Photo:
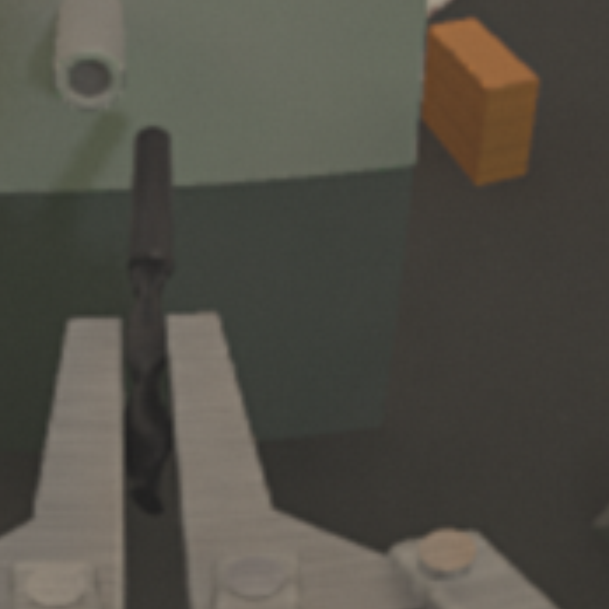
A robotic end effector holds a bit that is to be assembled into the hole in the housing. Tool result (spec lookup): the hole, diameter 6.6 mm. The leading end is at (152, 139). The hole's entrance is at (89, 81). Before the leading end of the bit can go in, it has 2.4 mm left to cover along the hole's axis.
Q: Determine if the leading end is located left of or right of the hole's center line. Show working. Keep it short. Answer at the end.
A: Leading end at (152, 139), hole at (89, 81)
Gap along the axis ≈ 2.4 mm
Pushed straight in, it lands at (152, 131)
Its miss has a component of 61.9 px right
Scale that way ≈ 6.5 px/mm
Offset = 61.9 / 6.5 = 9.5 mm
Answer: Right
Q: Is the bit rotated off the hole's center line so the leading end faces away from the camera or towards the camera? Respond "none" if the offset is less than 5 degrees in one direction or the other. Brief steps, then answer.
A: Leading end at (152, 139)
50 mm back along its center line: (149, 375)
If it were straight, that would be at (170, 367)
The difference has a component of 8.3 px away from the camera
At about 5.85 px/mm, that's 8.3 / 5.85 = 1.4 mm
Its back end leans asin(1.4 / 50) = 2° that way, so its leading end points towards the camera
Answer: none
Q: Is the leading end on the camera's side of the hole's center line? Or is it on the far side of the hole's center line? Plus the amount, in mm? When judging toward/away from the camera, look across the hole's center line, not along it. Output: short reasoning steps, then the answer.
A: Leading end at (152, 139), hole at (89, 81)
Gap along the axis ≈ 2.4 mm
Pushed straight in, it lands at (152, 131)
Its miss has a component of 51.9 px away from the camera
Scale that way ≈ 5.48 px/mm
Offset = 51.9 / 5.48 = 9.5 mm
Answer: 9.5 mm to the far side
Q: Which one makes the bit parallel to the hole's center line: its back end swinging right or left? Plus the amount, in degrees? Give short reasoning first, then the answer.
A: Leading end at (152, 139)
50 mm back along its center line: (149, 375)
If it were straight, that would be at (170, 367)
The difference has a component of 20.5 px left
At about 8.83 px/mm, that's 20.5 / 8.83 = 2.3 mm
Its back end leans asin(2.3 / 50) = 3° that way, so its leading end points right
Answer: 3 degrees right
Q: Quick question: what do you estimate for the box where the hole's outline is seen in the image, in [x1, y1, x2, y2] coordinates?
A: [67, 62, 110, 99]
